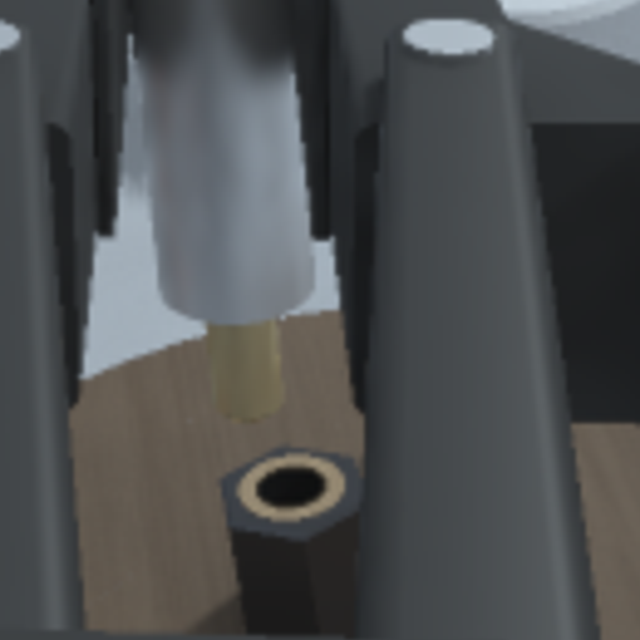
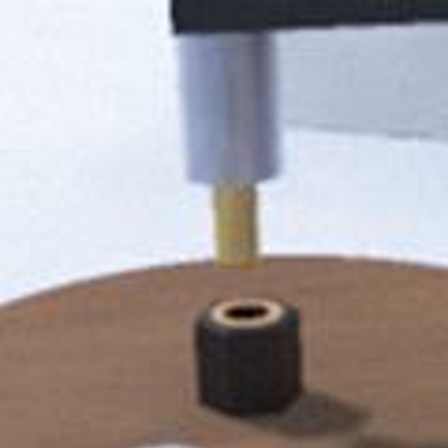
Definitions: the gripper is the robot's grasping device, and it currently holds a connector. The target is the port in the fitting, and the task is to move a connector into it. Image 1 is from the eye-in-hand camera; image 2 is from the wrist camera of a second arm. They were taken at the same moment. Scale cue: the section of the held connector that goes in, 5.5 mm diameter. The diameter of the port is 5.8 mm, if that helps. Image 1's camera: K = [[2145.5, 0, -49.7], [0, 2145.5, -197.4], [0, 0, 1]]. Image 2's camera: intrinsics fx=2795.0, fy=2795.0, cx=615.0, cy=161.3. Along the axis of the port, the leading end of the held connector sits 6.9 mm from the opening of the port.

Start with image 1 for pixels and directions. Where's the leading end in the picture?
(248, 409)
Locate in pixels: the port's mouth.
(291, 487)
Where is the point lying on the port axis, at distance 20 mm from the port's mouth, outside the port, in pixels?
(253, 261)
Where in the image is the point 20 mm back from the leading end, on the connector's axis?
(226, 177)
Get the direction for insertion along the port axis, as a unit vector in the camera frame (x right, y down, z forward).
[0.19, 0.94, 0.27]
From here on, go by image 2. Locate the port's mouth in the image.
(246, 312)
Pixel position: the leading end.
(238, 265)
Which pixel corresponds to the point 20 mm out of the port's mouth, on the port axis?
(238, 151)
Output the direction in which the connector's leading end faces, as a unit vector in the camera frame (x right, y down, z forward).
[0.02, 0.97, 0.25]
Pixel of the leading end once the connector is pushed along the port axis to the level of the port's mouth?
(241, 320)
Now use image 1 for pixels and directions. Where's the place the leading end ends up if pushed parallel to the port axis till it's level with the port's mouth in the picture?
(262, 485)
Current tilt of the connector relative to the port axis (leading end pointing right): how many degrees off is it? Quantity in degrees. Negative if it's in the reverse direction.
-4
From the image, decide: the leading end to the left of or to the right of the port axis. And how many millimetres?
2 mm left
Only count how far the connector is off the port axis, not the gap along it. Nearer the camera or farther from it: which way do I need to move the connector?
Nearer the camera.
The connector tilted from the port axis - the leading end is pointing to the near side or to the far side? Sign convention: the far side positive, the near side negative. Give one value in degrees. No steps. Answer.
0
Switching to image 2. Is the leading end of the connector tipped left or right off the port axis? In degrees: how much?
0°
